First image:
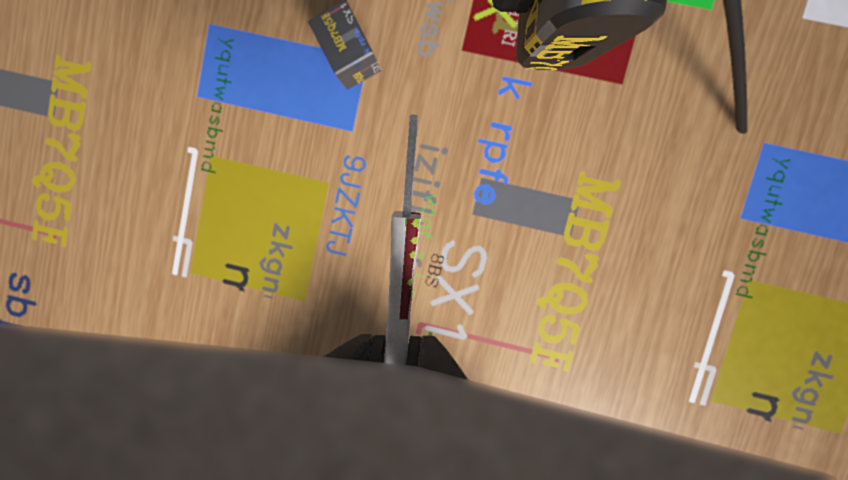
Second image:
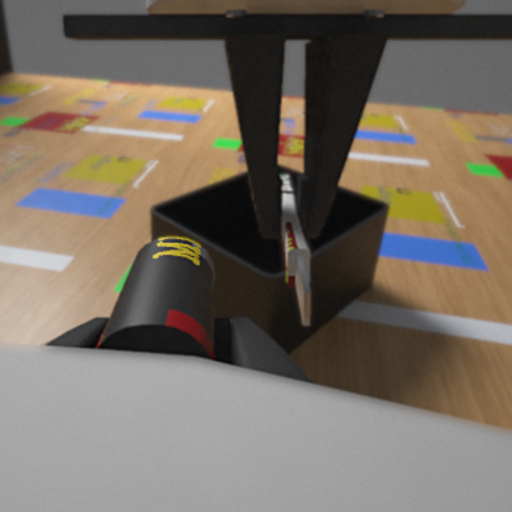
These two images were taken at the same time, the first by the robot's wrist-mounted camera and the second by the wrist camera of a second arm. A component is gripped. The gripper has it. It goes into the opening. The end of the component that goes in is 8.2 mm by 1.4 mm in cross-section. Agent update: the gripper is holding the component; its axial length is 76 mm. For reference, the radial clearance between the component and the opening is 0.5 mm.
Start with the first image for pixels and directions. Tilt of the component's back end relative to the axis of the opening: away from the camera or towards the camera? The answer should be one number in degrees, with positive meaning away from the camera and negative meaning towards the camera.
-4
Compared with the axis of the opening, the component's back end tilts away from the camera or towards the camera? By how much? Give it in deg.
4 degrees towards
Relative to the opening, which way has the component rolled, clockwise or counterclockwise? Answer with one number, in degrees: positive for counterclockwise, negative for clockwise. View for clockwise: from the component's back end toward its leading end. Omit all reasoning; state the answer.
-2
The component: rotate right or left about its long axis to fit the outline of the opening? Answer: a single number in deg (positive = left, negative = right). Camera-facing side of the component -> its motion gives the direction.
2
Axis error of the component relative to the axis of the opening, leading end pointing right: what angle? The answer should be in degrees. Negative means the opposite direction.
3
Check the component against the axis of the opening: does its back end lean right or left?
left
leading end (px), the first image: (414, 118)
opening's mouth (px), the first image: (576, 54)
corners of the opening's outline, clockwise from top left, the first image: (560, 60), (580, 46), (595, 46), (573, 60)
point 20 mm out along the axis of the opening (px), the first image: (563, 174)
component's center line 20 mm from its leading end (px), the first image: (405, 227)
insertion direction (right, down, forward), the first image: [0.01, -0.97, -0.25]
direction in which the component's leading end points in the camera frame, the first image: [0.08, -0.98, -0.19]
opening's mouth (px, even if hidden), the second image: (166, 333)
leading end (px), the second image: (307, 309)
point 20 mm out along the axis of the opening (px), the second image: (176, 283)
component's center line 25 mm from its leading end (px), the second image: (295, 254)
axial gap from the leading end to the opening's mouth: 10.3 mm
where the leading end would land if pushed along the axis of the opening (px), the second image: (318, 337)
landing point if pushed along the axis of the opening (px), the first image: (414, 54)
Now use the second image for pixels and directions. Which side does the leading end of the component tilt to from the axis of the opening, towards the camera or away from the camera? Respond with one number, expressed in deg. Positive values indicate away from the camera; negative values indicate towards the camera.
3
